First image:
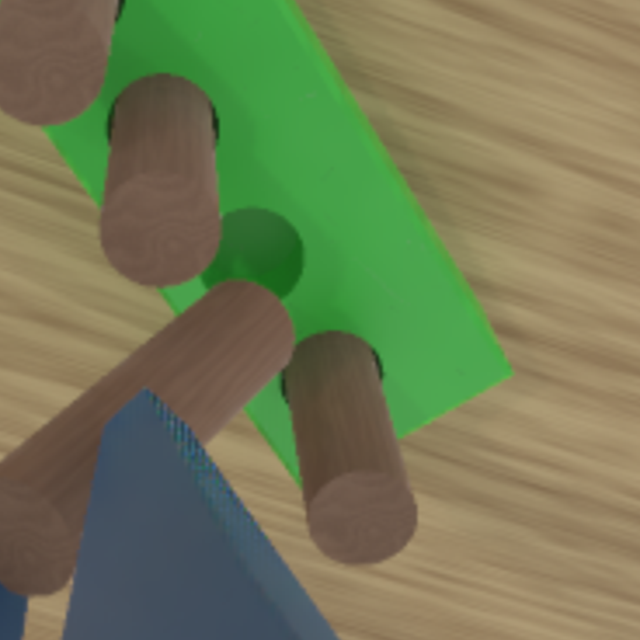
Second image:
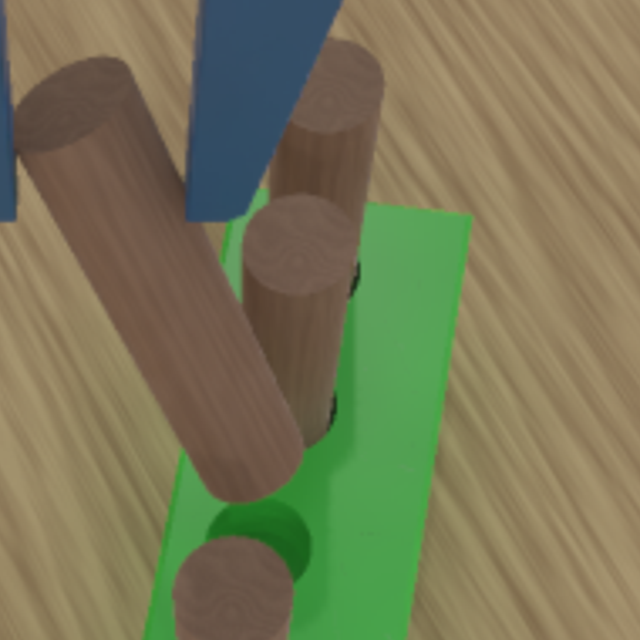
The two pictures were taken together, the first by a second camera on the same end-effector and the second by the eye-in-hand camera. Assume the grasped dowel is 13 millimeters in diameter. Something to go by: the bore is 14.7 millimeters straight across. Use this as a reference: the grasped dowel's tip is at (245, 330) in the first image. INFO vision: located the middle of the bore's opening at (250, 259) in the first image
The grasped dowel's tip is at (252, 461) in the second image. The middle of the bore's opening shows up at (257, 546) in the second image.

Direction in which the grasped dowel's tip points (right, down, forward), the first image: [0.46, -0.44, 0.77]
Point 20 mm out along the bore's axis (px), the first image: (257, 316)
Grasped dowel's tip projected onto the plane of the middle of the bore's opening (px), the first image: (237, 259)
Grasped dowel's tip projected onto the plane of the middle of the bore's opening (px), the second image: (248, 538)

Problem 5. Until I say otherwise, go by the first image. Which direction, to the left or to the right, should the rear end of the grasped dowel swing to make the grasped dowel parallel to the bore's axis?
Right

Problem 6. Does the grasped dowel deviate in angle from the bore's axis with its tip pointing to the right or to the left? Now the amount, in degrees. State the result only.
27 degrees right
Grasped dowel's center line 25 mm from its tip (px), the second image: (174, 309)
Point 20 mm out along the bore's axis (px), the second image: (262, 485)
